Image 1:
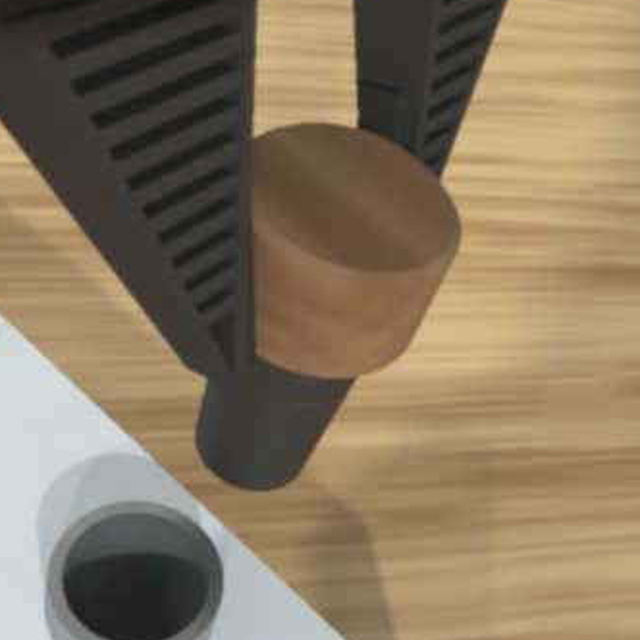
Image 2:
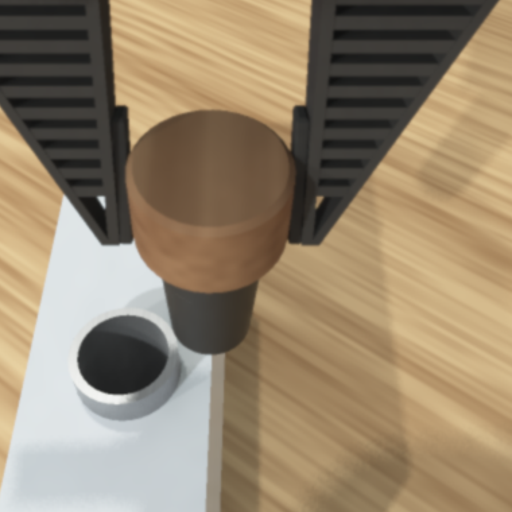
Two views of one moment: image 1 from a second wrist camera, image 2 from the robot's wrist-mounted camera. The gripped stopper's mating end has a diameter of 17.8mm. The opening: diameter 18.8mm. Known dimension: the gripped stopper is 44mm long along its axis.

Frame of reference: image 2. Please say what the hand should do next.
Swing the gripped stopper's rear end 3 degrees to the left and 3 degrees away from the viewer, pivoting on its lower end. Move the gripped stopper 18.1 mm to the left and 4.1 mm away from the viewer. Then push it straight in.
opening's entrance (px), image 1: x=136, y=576
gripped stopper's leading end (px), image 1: x=251, y=442
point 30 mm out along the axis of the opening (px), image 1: x=162, y=437
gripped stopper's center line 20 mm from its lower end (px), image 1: x=291, y=343
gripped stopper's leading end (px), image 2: x=210, y=319
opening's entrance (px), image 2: x=122, y=353
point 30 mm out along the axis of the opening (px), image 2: x=98, y=264
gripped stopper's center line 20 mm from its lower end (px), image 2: x=210, y=259
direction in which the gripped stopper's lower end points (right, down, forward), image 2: [0.00, 0.61, 0.79]
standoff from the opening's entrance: 12.2 mm
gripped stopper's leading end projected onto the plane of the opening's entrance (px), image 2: x=214, y=352
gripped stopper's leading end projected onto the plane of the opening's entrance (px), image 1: x=236, y=494
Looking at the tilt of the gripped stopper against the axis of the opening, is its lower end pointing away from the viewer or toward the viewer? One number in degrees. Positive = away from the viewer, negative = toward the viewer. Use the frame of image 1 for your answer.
-1
